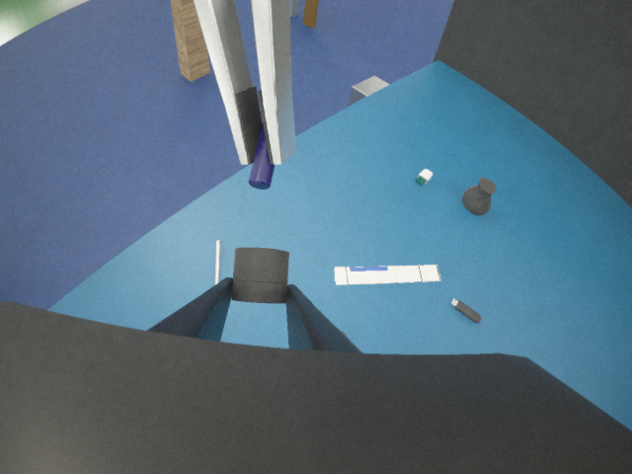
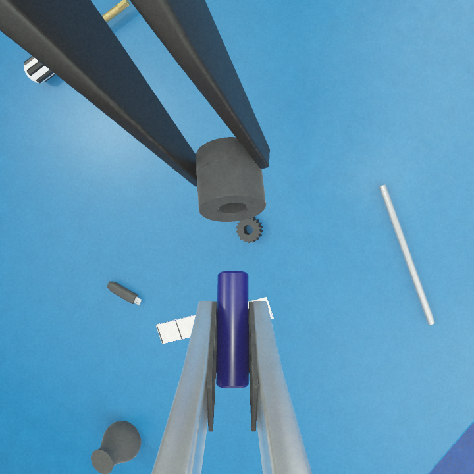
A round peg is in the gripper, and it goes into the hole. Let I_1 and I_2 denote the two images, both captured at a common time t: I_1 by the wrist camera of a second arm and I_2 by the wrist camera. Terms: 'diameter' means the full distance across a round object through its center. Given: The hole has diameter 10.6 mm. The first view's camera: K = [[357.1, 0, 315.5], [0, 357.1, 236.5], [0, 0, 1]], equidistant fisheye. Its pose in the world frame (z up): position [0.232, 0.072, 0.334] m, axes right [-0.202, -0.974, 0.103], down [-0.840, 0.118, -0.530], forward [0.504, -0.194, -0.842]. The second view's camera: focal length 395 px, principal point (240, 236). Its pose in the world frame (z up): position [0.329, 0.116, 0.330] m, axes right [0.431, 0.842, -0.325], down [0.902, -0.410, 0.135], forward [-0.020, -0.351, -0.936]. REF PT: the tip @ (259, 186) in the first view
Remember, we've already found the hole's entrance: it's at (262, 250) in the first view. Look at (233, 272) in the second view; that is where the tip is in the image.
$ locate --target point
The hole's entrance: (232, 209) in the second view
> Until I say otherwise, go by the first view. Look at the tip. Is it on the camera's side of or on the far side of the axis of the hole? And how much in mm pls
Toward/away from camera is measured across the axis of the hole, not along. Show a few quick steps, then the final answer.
The first view: tip at (259, 186), hole at (262, 250)
The second view: tip at (233, 272), hole at (232, 209)
Let g be the gap along the axis, d the offset away from the first view's camera, and s the offset to the right in the first view
s ≈ -3.7 mm
In the first view it looks 28.8 mm out along the axis: 1.0 g - 0.1 d = 28.8
In the second view it looks -1.9 mm across the axis (right is positive): 0.45 d - 0.89 s = -1.9
Solving: g = 27.6 mm, d = -11.5 mm
=> camera's side, 11.5 mm

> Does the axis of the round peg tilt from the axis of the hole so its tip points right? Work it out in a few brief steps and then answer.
Tip at (259, 186)
10 mm back along its center line: (263, 165)
If it were straight, that would be at (260, 165)
The difference has a component of 2.7 px right
At about 2.17 px/mm, that's 2.7 / 2.17 = 1.2 mm
Its rear end leans asin(1.2 / 10) = 7° that way, so its tip points left
=> no
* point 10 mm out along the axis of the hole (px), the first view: (263, 229)
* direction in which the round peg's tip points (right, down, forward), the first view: [-0.16, 0.97, -0.20]
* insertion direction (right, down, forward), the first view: [-0.05, 0.99, -0.14]
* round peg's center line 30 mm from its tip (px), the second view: (232, 368)
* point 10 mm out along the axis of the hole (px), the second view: (235, 233)
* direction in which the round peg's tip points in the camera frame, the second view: [0.00, -0.97, 0.25]
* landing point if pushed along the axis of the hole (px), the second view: (226, 196)
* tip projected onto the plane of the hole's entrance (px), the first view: (254, 247)

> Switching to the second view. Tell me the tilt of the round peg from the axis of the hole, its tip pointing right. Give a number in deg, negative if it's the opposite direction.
5
